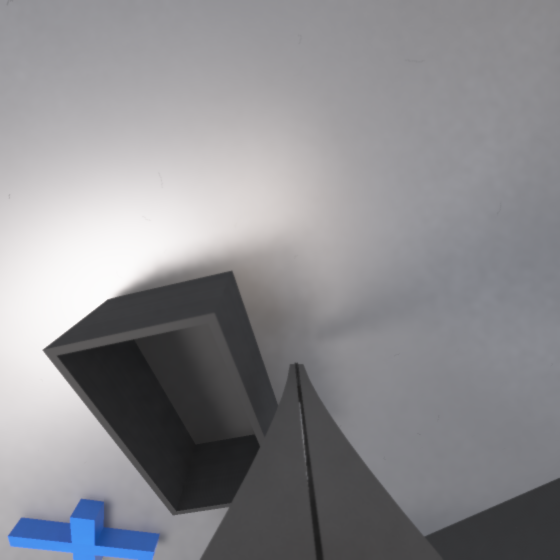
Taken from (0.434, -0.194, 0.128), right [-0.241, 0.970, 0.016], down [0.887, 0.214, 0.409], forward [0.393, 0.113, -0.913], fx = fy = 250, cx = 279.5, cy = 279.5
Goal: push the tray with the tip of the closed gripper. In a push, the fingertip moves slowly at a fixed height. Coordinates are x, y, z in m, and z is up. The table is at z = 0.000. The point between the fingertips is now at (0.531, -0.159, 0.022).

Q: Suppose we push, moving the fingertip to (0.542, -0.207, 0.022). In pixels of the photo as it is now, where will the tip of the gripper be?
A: (205, 370)

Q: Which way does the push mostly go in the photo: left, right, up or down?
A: left

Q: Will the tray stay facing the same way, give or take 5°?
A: No.
